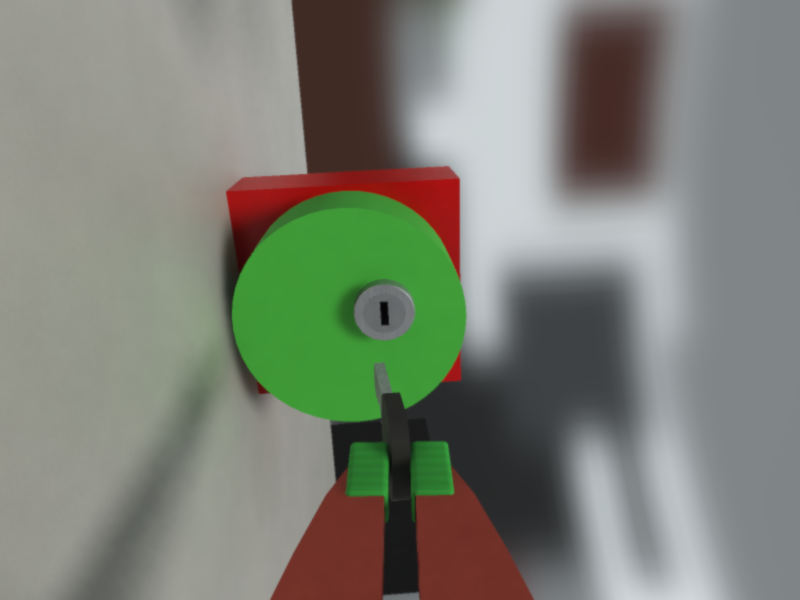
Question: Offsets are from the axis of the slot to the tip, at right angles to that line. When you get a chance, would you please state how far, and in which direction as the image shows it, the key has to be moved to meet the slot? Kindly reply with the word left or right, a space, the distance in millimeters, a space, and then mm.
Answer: right 2.8 mm

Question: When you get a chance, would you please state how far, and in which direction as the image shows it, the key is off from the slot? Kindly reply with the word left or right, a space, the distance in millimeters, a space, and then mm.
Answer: left 2.8 mm

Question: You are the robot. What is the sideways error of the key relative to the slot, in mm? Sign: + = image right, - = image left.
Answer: -2.8 mm

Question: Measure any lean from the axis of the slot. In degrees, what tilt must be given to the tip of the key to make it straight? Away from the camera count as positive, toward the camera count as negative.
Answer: -3.8°

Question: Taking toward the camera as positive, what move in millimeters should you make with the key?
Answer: -2.0 mm

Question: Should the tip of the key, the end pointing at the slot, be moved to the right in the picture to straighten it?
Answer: Yes

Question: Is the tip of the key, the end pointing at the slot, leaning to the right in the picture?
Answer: No

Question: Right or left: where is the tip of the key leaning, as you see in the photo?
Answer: left
